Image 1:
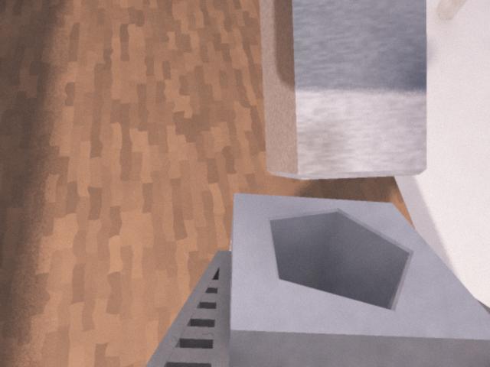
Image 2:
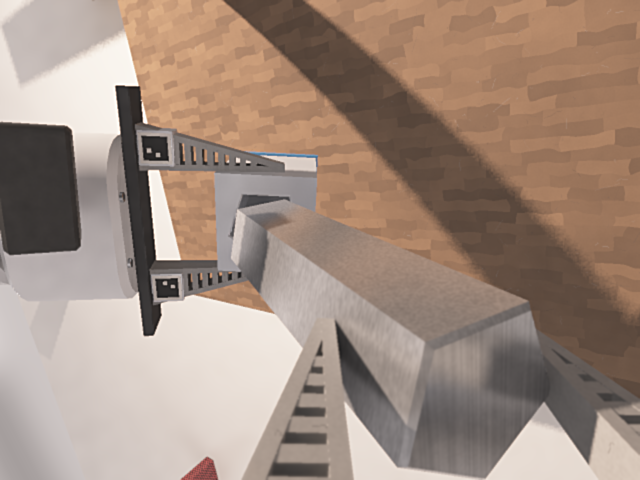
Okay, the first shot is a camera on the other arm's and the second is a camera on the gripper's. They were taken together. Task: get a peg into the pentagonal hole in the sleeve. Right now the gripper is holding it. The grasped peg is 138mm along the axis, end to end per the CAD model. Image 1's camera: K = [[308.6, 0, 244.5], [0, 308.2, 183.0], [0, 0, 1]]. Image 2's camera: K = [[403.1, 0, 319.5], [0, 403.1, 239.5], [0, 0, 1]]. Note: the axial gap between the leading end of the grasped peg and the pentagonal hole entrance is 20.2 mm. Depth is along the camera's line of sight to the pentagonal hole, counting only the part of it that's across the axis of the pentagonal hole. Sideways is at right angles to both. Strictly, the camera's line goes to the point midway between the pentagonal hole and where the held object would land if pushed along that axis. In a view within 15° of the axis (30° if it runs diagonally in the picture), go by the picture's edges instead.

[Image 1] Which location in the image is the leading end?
(344, 173)
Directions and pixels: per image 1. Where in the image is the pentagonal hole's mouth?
(336, 247)
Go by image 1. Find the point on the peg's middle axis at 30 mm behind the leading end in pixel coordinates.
(341, 44)
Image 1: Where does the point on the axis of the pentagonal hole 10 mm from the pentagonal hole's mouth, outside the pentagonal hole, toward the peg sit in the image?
(344, 215)
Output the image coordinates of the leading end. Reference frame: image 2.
(266, 236)
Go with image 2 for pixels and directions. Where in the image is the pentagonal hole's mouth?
(265, 226)
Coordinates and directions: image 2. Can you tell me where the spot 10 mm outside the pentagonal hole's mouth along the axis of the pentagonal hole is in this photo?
(263, 232)
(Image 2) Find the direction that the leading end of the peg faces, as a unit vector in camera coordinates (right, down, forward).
[-0.41, -0.23, 0.88]
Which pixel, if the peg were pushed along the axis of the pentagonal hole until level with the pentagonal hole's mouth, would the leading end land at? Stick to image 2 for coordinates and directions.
(270, 223)
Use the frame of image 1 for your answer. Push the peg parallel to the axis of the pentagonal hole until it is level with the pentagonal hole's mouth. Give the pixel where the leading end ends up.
(327, 241)
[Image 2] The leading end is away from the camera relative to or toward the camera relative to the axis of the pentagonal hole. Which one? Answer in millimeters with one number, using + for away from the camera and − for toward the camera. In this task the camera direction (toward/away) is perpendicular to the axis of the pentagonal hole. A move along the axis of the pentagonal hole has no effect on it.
-2
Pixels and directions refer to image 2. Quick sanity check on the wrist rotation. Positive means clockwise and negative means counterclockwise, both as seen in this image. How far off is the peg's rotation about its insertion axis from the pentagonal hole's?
-9.6°
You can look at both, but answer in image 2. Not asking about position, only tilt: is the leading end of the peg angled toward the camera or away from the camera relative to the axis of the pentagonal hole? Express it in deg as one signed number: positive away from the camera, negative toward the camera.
+13.1
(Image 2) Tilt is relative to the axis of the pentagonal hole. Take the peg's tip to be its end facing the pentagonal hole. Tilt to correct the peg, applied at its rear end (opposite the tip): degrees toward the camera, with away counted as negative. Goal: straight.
-13.1°
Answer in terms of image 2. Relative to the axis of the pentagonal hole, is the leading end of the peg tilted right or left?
Left
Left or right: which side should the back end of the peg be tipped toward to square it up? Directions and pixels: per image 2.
Left
